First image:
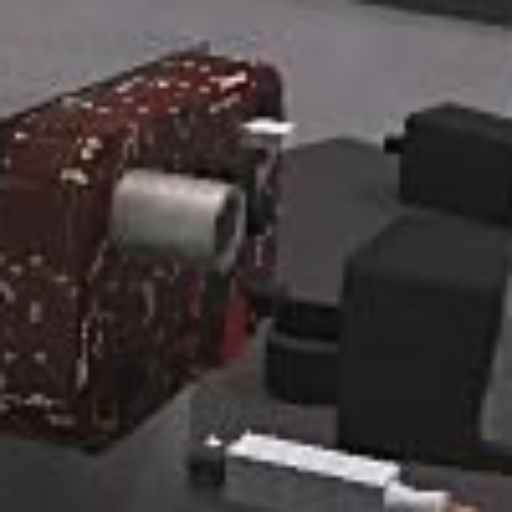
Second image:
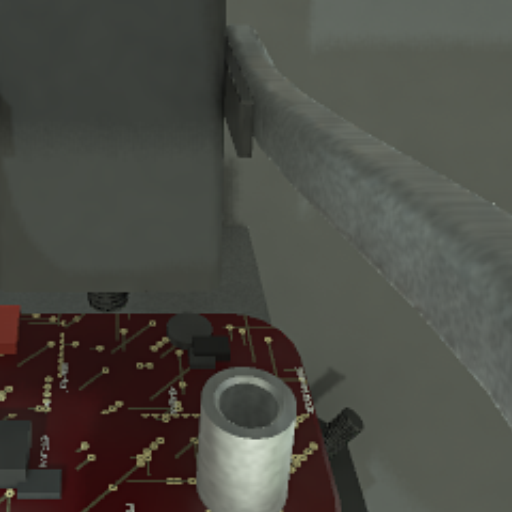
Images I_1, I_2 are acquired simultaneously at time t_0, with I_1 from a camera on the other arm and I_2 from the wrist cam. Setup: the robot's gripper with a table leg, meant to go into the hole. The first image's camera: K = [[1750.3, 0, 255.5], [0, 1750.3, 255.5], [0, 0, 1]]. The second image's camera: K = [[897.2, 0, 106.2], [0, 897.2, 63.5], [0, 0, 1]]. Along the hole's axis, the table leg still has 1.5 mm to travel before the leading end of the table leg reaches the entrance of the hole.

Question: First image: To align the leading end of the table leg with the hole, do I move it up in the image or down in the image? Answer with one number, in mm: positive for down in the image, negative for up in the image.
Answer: -11
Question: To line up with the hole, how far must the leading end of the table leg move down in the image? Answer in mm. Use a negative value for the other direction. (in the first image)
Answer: -11
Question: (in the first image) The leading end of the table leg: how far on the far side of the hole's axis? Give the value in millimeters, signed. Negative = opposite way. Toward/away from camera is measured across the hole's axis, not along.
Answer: +23
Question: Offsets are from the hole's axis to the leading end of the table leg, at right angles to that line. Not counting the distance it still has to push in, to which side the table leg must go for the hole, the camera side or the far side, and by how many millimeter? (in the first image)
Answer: To the camera side, 23 mm.
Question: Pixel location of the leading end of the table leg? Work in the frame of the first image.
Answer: (279, 316)
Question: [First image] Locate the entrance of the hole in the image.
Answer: (229, 229)
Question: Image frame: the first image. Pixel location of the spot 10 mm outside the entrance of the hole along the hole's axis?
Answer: (299, 241)
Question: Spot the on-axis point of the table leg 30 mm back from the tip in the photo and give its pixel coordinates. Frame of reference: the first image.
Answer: (480, 346)
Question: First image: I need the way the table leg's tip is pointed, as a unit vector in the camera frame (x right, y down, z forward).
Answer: [-0.93, -0.13, 0.35]
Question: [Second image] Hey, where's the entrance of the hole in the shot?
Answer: (248, 401)
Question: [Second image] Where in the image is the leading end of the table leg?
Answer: (108, 300)
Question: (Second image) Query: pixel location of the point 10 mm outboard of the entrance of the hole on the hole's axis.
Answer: (254, 339)
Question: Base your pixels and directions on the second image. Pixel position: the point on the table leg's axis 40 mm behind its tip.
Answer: (106, 49)
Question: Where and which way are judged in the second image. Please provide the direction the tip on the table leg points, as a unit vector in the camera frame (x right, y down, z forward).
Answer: [0.01, 0.89, 0.45]
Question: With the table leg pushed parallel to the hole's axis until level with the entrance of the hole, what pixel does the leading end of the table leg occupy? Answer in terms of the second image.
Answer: (108, 308)
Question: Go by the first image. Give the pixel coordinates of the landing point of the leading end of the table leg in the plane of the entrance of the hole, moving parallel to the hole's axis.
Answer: (270, 314)
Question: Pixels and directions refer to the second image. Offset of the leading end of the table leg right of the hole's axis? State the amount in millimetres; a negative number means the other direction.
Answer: -19
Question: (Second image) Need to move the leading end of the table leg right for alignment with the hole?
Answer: yes
